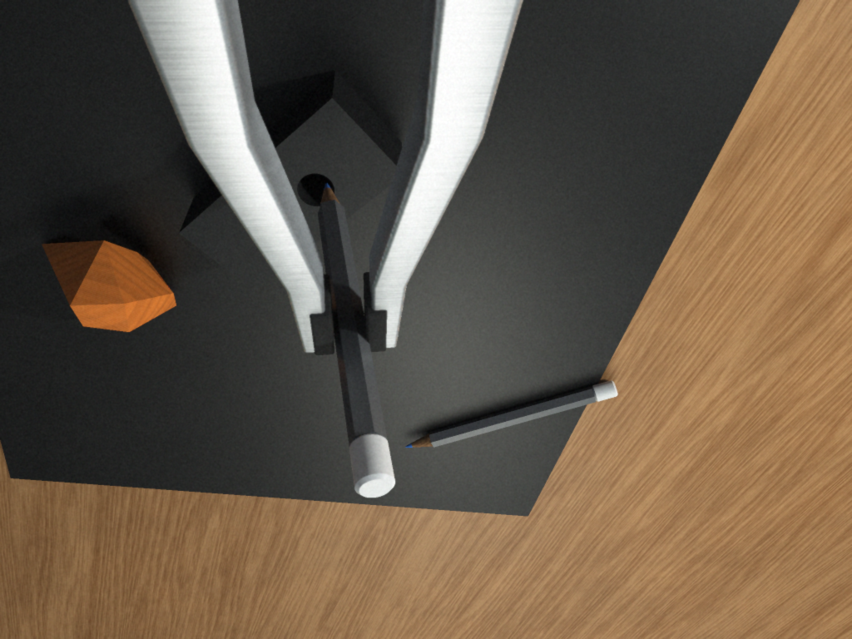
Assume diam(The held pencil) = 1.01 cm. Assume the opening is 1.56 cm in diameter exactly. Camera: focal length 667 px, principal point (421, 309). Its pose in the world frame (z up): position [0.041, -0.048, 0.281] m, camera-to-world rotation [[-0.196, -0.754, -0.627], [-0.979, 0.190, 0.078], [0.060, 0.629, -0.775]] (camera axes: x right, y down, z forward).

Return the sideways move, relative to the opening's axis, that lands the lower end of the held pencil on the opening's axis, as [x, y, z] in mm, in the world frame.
[-9.9, 8.4, 0.0]
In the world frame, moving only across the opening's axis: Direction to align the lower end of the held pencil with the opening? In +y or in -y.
+y
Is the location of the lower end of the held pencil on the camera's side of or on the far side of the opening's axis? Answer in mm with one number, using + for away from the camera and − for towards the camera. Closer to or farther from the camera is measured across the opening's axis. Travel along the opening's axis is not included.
-12
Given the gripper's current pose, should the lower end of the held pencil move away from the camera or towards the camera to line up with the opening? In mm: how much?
Away, 12 mm
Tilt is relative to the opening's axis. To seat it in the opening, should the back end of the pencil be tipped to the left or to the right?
left
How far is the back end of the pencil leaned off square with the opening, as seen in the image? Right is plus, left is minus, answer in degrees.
8.2°
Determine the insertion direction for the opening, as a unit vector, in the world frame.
[0.00, 0.00, -1.00]
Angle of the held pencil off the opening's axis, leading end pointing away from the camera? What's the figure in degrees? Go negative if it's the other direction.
-3.4
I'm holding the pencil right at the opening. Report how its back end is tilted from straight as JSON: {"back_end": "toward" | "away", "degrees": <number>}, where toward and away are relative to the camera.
{"back_end": "away", "degrees": 3.4}
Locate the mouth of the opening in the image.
(315, 190)
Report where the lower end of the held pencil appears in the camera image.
(326, 184)
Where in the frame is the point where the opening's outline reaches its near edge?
(317, 173)
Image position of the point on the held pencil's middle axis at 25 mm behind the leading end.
(332, 222)
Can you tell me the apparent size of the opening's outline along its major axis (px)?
38 px
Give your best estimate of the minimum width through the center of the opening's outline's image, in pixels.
33 px
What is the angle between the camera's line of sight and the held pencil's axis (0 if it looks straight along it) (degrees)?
33.1 degrees
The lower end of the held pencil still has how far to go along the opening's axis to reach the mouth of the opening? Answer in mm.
16 mm
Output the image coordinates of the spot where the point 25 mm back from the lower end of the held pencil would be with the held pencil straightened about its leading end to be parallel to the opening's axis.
(323, 218)
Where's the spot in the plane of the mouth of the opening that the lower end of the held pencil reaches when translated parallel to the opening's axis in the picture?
(328, 165)
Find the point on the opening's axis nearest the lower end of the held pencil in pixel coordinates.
(313, 210)
